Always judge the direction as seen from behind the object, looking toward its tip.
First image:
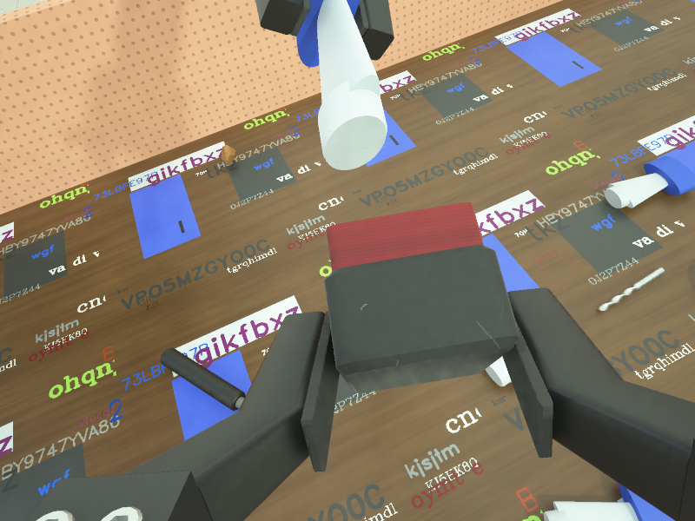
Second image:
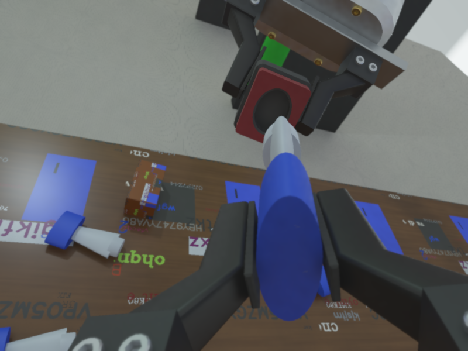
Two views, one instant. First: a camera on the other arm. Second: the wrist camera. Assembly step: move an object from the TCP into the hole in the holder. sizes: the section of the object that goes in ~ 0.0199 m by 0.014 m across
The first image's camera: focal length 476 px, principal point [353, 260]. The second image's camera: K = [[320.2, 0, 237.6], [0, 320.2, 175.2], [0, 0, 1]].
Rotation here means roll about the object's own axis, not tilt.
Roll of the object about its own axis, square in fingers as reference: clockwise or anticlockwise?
clockwise
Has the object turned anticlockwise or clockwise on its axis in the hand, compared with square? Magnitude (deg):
clockwise, 6.8 degrees
